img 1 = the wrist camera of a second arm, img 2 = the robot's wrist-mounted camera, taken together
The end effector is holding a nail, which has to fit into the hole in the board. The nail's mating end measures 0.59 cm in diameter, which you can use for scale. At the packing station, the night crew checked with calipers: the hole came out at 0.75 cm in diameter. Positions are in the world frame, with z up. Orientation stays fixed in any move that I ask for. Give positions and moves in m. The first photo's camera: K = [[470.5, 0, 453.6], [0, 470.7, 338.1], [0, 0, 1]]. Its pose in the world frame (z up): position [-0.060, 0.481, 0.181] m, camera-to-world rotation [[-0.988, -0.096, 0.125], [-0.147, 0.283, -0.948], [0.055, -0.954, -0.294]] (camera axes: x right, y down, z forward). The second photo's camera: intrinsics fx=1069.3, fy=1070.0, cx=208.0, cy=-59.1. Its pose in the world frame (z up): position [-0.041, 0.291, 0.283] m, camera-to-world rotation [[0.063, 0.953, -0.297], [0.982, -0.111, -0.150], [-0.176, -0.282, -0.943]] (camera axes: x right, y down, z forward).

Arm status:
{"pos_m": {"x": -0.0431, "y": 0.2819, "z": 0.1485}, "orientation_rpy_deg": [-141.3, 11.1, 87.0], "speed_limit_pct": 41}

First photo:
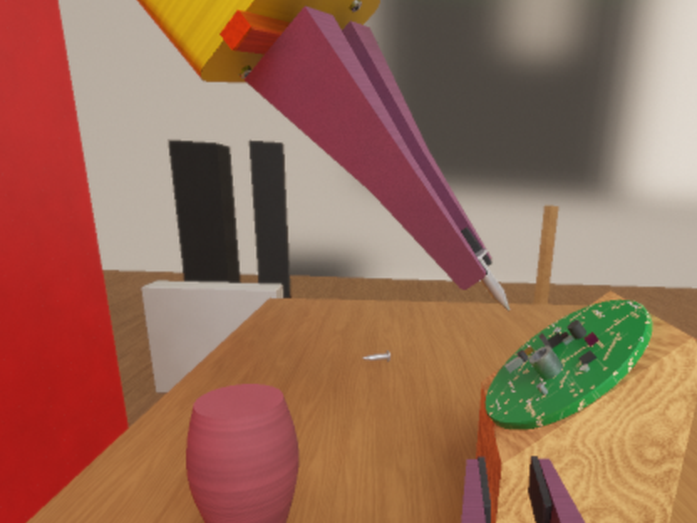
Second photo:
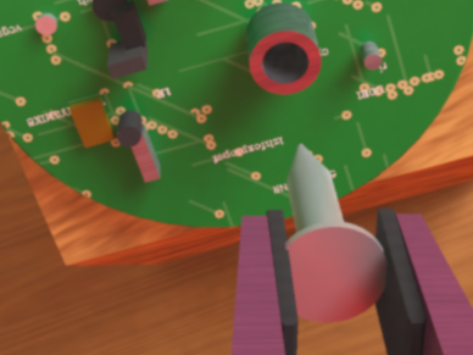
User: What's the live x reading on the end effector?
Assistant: -0.0431 m
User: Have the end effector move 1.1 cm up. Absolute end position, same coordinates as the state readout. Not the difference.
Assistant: {"x": -0.0431, "y": 0.2819, "z": 0.1595}
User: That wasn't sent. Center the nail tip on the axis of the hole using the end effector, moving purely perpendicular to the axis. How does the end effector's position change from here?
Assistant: {"x": 0.0005, "y": 0.0000, "z": -0.0004}
